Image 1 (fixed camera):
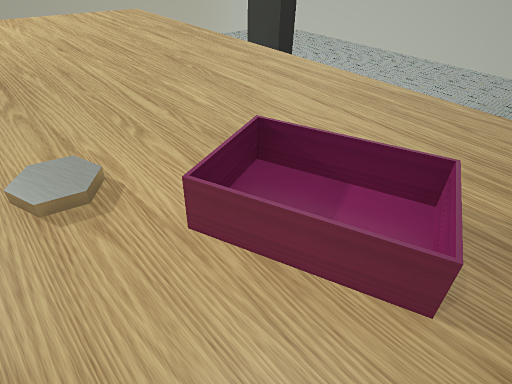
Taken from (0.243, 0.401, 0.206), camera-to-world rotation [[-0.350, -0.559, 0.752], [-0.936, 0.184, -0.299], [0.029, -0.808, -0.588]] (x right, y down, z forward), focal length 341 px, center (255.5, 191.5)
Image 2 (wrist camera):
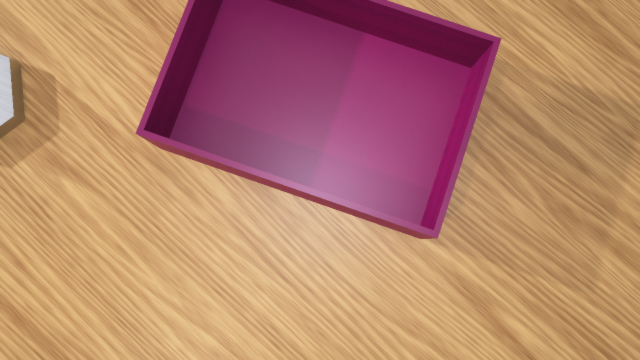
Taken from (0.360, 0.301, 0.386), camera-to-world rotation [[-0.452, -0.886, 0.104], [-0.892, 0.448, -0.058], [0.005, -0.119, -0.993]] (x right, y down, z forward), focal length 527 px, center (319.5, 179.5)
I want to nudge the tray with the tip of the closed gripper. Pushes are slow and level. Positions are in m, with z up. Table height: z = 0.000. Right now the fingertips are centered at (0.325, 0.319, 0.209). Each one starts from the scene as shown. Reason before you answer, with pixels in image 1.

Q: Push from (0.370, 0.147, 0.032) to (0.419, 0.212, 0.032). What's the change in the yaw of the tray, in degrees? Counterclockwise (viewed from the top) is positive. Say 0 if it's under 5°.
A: Center of mass: (323, 202)
Path: (490, 220) to (384, 201)
Looking along the push, its line passes 0.001 m right of the center of mass.
That leaves almost no lever to turn it.
Answer: 0

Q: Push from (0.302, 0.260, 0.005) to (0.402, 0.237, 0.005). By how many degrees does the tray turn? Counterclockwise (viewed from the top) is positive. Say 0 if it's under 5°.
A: Center of mass: (323, 202)
Path: (430, 363) to (365, 243)
Looking along the push, its line passes 0.026 m right of the center of mass.
Pushing on the right turns it counterclockwise.
Answer: 18

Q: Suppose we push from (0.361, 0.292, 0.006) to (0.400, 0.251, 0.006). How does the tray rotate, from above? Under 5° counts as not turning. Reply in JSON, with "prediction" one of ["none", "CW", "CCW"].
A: Center of mass: (323, 202)
Path: (334, 299) to (352, 248)
Looking along the push, its line passes 0.036 m right of the center of mass.
Pushing on the right turns it counterclockwise.
Answer: {"prediction": "CCW"}

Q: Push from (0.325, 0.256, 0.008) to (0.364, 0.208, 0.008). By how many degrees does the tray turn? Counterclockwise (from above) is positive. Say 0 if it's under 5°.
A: Center of mass: (323, 202)
Path: (412, 326) to (426, 264)
Looking along the push, its line passes 0.094 m right of the center of mass.
Pushing on the right turns it counterclockwise.
Answer: 16

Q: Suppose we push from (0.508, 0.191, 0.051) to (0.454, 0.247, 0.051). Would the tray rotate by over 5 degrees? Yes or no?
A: Center of mass: (323, 202)
Path: (351, 132) to (331, 168)
The line of the push goes through the center of mass.
That leaves almost no lever to turn it.
Answer: No
